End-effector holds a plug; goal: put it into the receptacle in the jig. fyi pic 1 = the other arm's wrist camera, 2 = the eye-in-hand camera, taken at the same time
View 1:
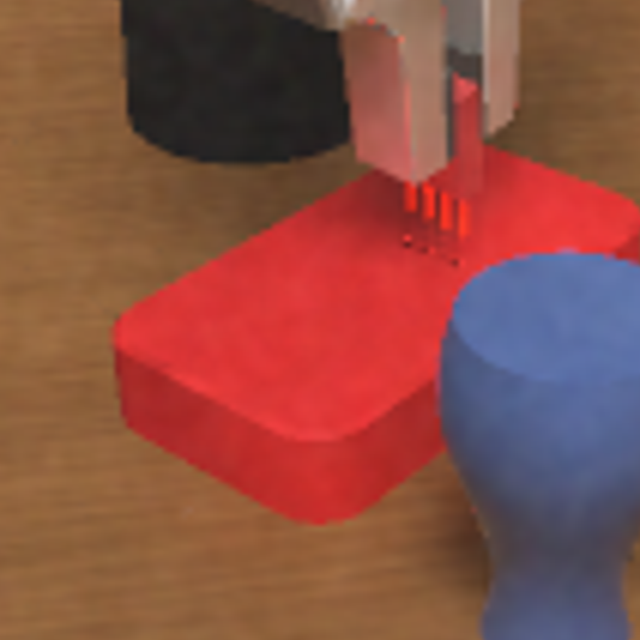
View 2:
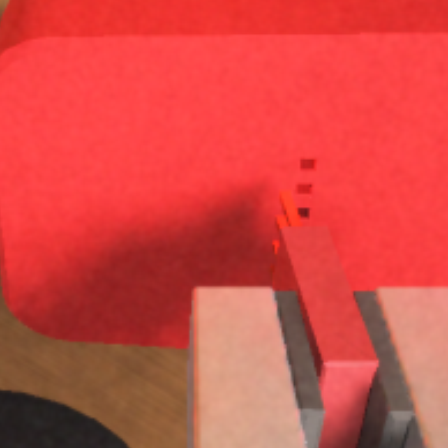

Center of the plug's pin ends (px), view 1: [438, 221]
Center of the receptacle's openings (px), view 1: [432, 252]
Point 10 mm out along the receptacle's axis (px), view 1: [432, 198]
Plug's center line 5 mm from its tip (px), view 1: [437, 197]
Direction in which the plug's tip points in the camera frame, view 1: [0.04, 0.73, 0.68]
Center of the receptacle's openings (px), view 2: [302, 202]
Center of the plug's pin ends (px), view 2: [279, 232]
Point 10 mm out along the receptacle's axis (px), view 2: [308, 262]
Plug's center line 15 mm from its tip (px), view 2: [308, 324]
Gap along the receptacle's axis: 4.2 mm
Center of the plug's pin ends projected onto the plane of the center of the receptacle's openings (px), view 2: [277, 207]
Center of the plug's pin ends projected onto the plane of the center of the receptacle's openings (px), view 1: [438, 244]

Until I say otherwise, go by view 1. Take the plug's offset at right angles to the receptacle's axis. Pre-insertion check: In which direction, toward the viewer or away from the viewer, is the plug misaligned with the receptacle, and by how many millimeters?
Away from the viewer, 2.6 mm

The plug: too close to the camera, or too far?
Too far

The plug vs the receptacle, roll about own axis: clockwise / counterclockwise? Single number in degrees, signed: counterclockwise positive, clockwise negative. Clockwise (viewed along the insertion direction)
-1

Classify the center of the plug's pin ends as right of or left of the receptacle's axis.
Right

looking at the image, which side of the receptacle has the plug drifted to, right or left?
right

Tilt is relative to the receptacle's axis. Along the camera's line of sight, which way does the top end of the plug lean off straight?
Toward the camera

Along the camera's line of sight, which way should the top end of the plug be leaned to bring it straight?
Away from the camera

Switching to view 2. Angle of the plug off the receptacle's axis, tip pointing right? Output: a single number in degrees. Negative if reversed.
-8
